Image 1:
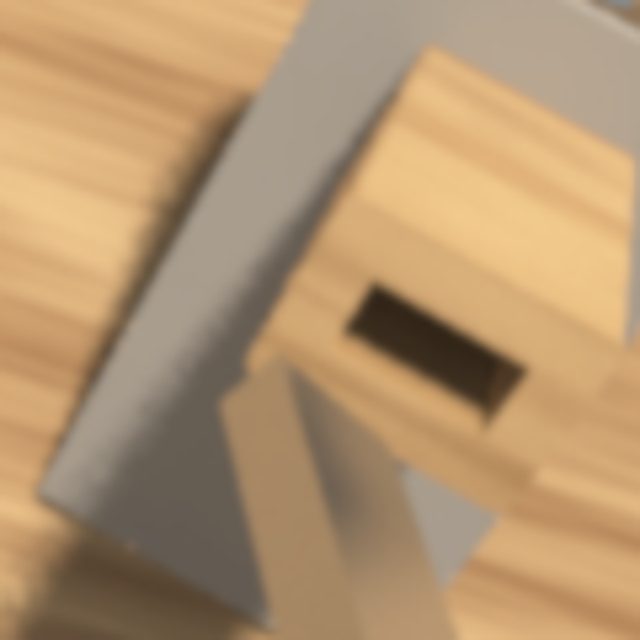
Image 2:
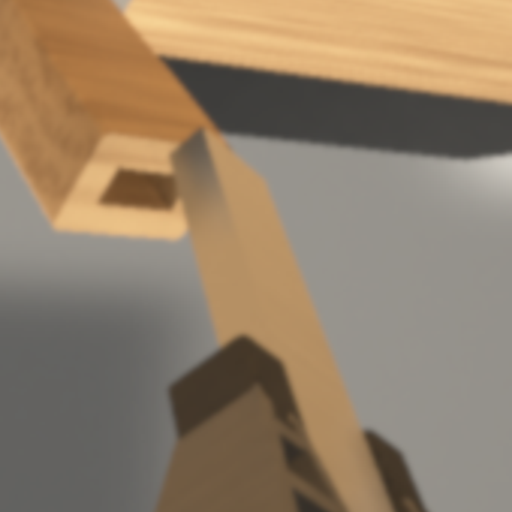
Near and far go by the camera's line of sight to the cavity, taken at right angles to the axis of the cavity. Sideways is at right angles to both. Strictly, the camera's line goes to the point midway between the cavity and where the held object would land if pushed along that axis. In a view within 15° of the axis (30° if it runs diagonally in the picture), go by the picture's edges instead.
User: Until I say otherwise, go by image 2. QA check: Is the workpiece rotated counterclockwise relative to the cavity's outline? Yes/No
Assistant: No

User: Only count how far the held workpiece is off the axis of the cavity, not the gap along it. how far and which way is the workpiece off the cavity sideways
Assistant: 11.7 mm right

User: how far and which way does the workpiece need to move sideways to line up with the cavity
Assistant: 11.7 mm left

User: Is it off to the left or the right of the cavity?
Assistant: right

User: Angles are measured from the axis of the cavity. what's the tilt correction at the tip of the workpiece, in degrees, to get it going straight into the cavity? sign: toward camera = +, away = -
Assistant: +18.8°

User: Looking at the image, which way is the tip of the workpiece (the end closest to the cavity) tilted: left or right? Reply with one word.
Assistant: right

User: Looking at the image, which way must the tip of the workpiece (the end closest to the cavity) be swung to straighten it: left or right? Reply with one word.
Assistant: left
